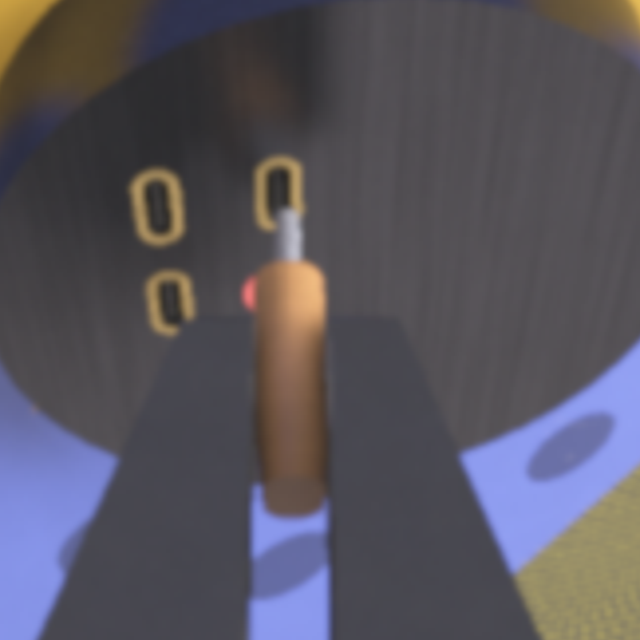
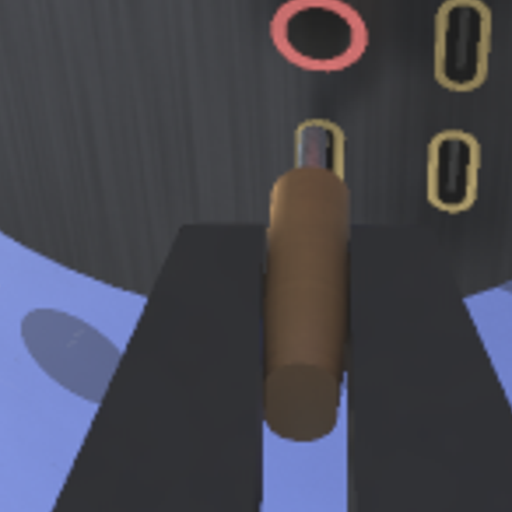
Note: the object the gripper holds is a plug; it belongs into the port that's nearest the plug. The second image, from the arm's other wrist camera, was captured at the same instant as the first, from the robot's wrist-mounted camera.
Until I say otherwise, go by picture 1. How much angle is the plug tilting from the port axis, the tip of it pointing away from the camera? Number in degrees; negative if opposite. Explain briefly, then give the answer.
Tip at (285,233)
30 mm back along its center line: (293,497)
If it were straight, that would be at (329,479)
The difference has a component of 14.3 px away from the camera
At about 5.86 px/mm, that's 14.3 / 5.86 = 2.4 mm
Its rear end leans asin(2.4 / 30) = 5° that way, so its tip points toward the camera
So: -5
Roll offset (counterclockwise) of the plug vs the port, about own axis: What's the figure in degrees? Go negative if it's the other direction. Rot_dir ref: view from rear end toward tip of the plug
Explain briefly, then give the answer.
Across its tip, its midline runs from (273,233) to (298,233)
Matched to the port, that would run from (273,233) to (298,232)
So it's rolled about 1° clockwise
So: -1
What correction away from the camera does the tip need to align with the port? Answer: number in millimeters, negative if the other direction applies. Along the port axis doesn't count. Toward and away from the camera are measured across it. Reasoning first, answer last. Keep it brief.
Picture 1: tip at (285,233), port at (279,195)
Picture 2: tip at (312,160), port at (320,160)
Let g be the gap along the axis, d the offset away from picture 1's camera, and s the offset to the right in picture 1
s ≈ 0.0 mm
In picture 1 it looks 3.9 mm out along the axis: 0.72 g + 0.69 d = 3.9
In picture 2 it looks 0.1 mm out along the axis: 0.7 g - 0.69 d + 0.17 s = 0.1
Solving: g = 2.8 mm, d = 2.7 mm
So: -2.7
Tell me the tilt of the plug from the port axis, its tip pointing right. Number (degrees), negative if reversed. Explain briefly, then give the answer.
Tip at (285,233)
30 mm back along its center line: (293,497)
If it were straight, that would be at (329,479)
The difference has a component of 38.2 px left
At about 11.1 px/mm, that's 38.2 / 11.1 = 3.4 mm
Its rear end leans asin(3.4 / 30) = 7° that way, so its tip points right
So: 7
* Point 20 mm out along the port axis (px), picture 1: (305,349)
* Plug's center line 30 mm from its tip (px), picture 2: (301,402)
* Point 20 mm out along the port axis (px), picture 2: (289,322)
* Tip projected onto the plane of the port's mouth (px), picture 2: (317,138)
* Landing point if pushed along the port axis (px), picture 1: (282,213)
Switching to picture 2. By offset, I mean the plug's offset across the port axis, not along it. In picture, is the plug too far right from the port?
No
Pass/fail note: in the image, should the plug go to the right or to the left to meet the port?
To the right
